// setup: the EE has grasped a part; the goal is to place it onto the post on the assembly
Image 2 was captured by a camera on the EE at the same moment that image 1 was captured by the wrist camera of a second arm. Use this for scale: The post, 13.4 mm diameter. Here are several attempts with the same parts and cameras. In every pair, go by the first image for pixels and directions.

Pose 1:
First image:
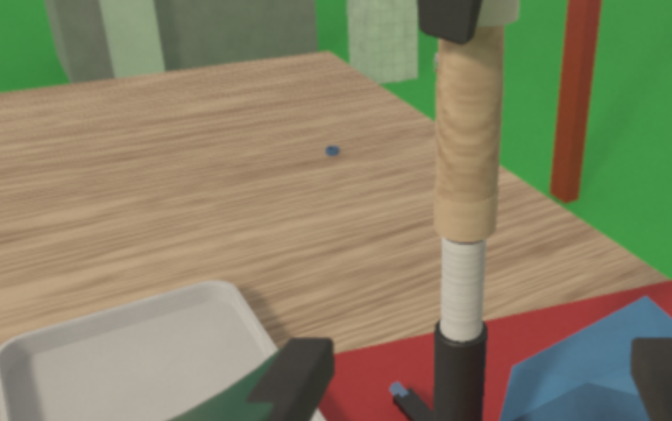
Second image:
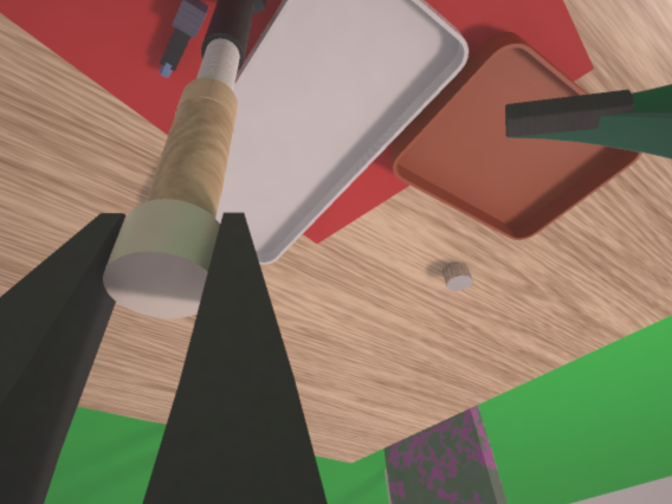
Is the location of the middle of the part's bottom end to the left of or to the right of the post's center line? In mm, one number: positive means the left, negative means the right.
0.0
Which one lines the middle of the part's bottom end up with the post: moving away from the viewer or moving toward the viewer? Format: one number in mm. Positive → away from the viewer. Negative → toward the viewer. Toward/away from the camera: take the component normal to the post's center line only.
0.0
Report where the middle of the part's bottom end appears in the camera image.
(465, 226)
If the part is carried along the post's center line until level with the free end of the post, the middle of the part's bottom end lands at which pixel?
(464, 233)
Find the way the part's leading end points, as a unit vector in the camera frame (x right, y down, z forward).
[-0.05, 0.88, 0.47]

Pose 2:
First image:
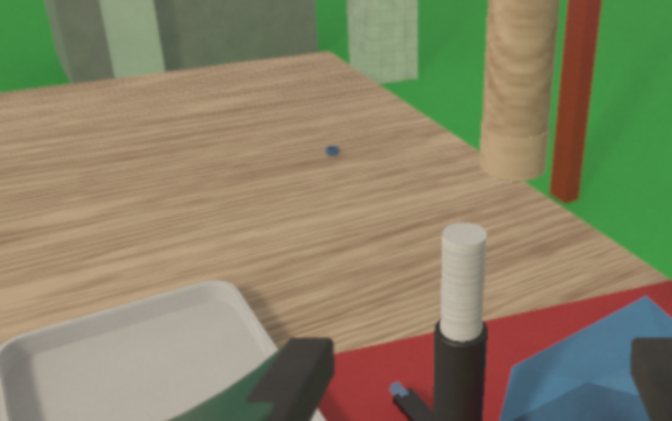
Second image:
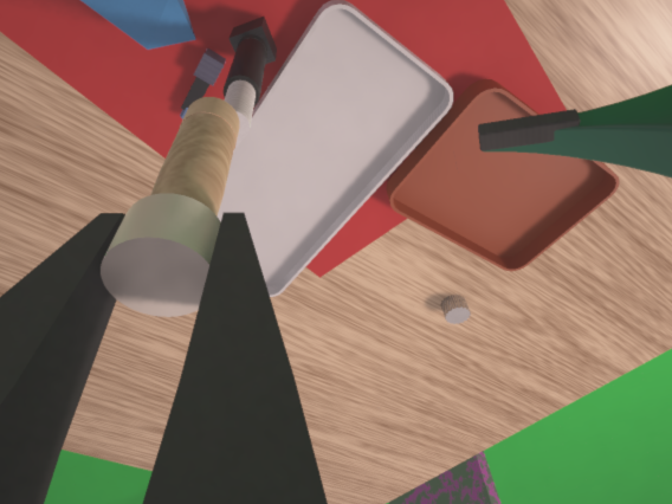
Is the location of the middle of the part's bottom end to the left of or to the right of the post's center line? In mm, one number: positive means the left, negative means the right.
-13.1
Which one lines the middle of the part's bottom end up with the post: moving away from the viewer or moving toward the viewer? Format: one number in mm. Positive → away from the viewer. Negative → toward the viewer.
0.9
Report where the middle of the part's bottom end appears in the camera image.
(512, 167)
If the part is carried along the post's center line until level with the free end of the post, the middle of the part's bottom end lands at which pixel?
(507, 237)
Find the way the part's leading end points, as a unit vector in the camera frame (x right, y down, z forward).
[-0.05, 0.88, 0.47]

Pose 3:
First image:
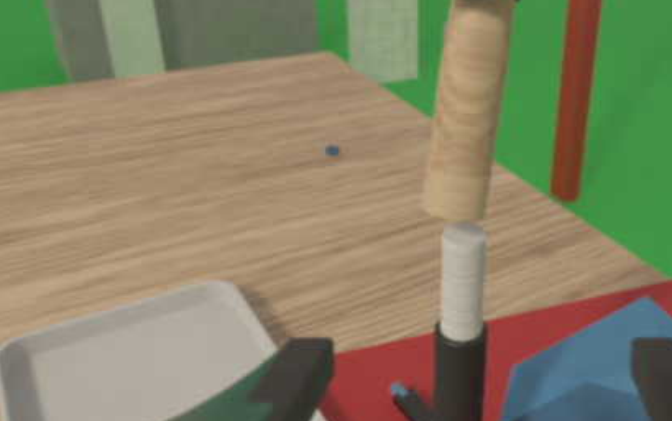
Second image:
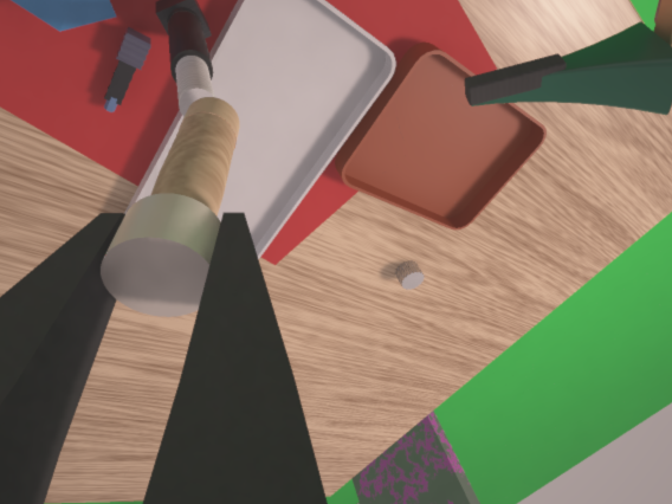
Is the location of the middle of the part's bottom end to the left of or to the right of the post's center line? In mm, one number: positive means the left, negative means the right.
3.7
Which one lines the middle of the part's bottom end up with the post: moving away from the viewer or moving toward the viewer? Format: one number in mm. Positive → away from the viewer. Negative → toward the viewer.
3.1
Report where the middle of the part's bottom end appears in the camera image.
(452, 210)
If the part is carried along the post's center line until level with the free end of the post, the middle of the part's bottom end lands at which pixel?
(452, 238)
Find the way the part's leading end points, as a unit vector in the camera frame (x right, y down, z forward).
[-0.15, 0.95, 0.27]

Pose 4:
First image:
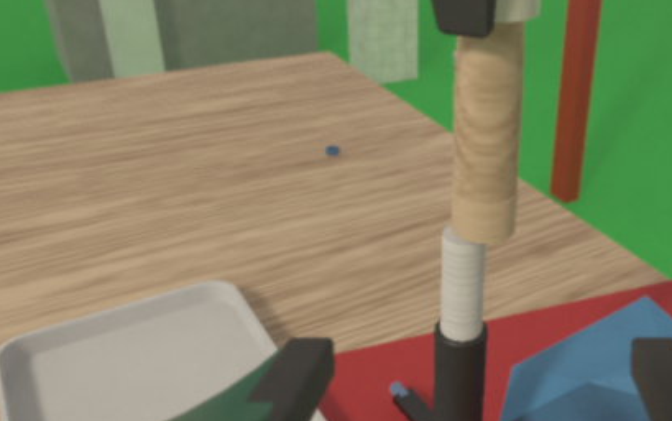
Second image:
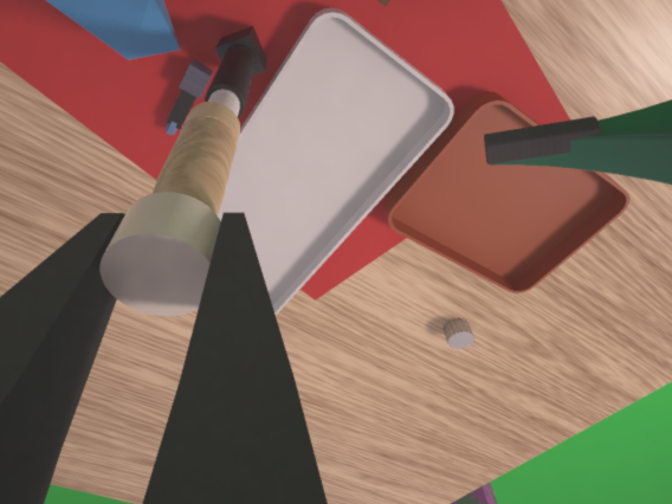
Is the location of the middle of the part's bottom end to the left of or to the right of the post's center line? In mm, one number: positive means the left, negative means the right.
-5.5
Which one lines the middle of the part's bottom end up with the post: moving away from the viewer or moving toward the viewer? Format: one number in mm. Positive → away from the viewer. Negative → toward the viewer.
4.3
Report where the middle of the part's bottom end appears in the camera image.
(483, 227)
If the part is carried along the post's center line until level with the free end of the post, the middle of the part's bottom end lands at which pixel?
(482, 241)
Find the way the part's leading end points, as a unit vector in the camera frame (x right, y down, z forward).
[-0.04, 0.89, 0.46]
